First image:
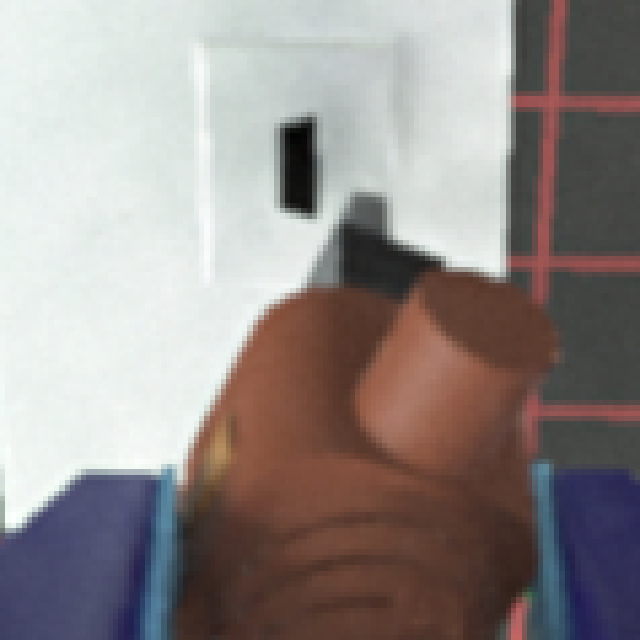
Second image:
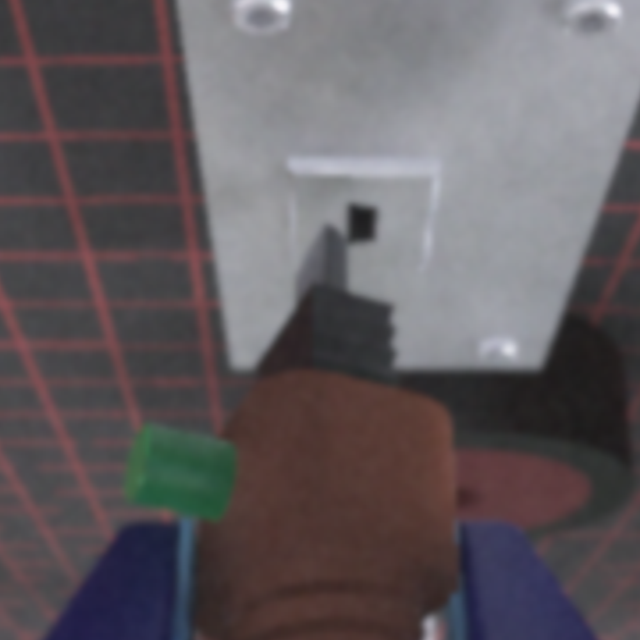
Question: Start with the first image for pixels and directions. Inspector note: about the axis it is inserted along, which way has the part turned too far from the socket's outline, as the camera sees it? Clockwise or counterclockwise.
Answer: clockwise

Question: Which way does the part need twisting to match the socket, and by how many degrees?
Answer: Counterclockwise, 24°

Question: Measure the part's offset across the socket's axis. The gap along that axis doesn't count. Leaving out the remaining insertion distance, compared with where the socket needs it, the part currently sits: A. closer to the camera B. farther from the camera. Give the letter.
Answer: B

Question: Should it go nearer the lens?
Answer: Yes

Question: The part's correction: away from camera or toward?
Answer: Toward the camera.

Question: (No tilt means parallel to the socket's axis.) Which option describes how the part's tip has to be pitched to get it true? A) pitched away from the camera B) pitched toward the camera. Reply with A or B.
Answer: A

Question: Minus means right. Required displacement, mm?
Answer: 3.4 mm
